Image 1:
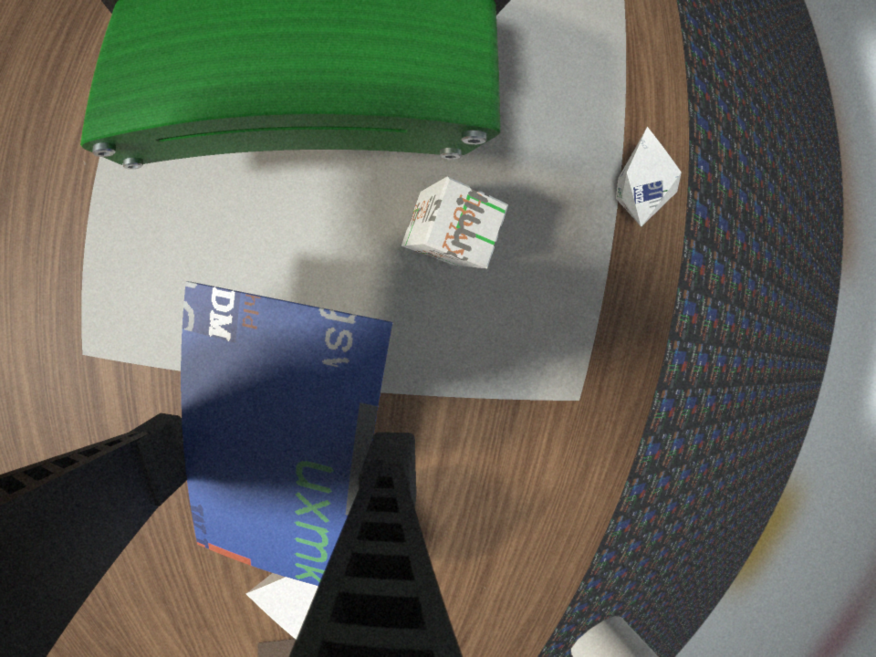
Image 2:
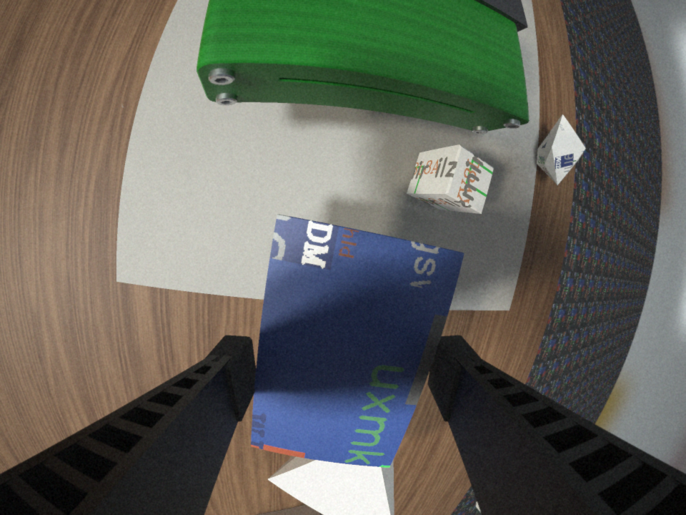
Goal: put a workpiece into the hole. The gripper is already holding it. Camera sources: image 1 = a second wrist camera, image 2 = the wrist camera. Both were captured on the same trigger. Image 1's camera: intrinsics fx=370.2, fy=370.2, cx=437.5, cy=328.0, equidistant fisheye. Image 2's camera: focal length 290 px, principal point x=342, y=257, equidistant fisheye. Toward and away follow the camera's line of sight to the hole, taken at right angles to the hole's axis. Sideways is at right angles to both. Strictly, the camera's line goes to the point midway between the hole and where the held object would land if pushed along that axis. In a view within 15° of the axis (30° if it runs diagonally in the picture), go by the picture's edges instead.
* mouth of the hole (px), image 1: x=277, y=128
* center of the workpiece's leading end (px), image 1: x=277, y=299
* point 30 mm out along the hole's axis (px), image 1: x=274, y=271
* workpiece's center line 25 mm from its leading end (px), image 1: x=267, y=401
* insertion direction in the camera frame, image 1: [0.01, -0.98, -0.20]
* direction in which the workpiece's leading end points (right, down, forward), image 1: [0.20, -0.97, -0.15]
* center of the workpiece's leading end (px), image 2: x=374, y=233
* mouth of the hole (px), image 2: x=391, y=92
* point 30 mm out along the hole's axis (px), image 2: x=390, y=210
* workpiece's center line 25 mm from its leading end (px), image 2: x=355, y=318
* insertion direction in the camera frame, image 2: [0.01, -0.98, -0.20]
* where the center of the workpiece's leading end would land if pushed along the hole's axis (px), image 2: x=375, y=101
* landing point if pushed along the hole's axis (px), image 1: x=279, y=140
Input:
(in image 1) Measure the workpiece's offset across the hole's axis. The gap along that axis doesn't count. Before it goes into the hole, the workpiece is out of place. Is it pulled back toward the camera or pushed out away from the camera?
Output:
Pushed out
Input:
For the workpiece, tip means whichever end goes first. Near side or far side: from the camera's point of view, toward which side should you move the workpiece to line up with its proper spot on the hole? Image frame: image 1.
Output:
Near side
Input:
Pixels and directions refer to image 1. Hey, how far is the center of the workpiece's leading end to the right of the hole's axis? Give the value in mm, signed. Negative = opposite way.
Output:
0.6
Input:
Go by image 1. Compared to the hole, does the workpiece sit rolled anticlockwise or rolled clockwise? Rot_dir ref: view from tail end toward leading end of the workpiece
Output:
anticlockwise
